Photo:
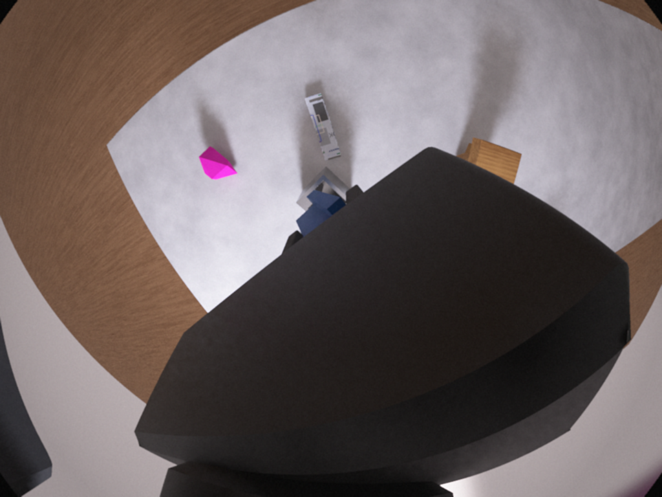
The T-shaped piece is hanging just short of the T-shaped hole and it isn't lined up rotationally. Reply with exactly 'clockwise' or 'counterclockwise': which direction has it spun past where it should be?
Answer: clockwise
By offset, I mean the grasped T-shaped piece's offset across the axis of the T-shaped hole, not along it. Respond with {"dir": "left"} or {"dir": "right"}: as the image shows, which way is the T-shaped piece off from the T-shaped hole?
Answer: {"dir": "left"}
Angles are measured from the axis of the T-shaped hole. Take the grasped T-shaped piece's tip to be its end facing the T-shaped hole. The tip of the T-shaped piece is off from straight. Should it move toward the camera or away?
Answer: toward
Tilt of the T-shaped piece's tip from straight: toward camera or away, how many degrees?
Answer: Away, 17°
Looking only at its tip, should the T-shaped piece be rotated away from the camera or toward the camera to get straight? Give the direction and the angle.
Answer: Toward the camera, 17°
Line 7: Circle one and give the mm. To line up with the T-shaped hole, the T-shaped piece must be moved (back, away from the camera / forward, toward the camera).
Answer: Back, away from the camera, 4.2 mm
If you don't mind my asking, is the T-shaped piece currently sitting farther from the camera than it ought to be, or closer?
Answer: closer
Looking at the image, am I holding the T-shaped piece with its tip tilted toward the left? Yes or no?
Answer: Yes
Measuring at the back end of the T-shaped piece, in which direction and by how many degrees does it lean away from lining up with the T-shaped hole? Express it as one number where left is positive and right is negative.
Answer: -11°
